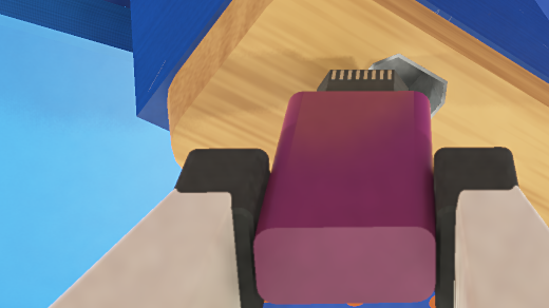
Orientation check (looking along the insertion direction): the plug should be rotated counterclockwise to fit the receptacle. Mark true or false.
False
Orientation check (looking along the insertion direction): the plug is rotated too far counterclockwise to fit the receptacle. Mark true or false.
True
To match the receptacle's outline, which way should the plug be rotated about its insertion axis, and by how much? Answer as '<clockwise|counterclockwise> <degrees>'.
clockwise 38
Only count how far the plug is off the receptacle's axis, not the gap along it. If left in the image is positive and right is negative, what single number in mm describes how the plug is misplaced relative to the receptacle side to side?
+6.6 mm
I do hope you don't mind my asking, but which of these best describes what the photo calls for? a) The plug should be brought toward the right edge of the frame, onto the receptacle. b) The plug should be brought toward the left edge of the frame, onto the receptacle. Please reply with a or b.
a
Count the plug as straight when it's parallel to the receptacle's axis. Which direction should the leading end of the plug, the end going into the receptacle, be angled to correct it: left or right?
left
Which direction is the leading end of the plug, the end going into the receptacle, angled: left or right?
right
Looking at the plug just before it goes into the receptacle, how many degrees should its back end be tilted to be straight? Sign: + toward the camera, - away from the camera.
-14°
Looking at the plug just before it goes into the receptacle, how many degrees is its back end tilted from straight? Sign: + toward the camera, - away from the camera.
+14°
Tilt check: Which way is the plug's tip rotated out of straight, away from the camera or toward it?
The tip is rotated 14° away from the camera.
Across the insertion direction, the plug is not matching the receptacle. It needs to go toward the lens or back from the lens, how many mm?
Back from the lens, 6.2 mm.
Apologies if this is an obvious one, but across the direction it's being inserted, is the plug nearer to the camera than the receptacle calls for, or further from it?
nearer
